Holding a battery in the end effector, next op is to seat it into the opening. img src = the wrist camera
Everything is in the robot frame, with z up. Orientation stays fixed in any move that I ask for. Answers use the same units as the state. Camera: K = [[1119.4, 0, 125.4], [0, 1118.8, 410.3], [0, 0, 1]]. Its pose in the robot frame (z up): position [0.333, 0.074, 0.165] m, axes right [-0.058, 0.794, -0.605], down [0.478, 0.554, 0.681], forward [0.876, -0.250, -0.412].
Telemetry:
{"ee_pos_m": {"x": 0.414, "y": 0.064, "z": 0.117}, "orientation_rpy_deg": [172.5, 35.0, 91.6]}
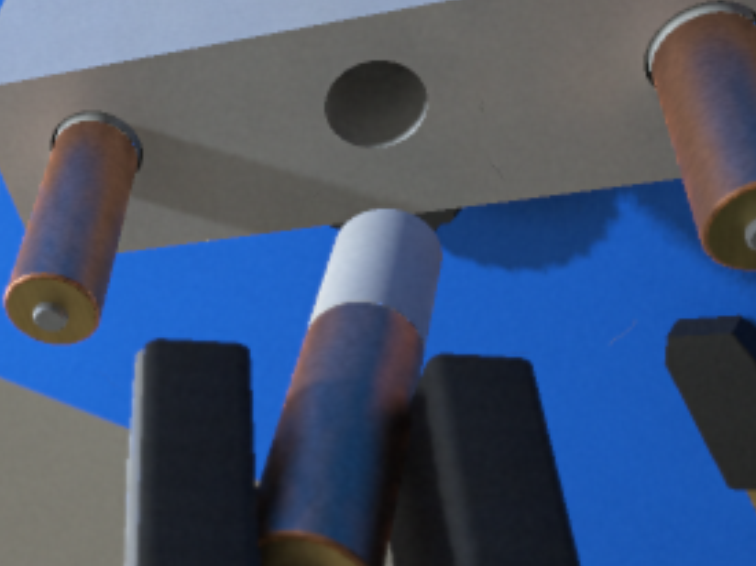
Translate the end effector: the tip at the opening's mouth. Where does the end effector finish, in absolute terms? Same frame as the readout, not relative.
{"x": 0.420, "y": 0.051, "z": 0.095}

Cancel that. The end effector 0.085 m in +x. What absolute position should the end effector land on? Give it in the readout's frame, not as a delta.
{"x": 0.499, "y": 0.064, "z": 0.117}
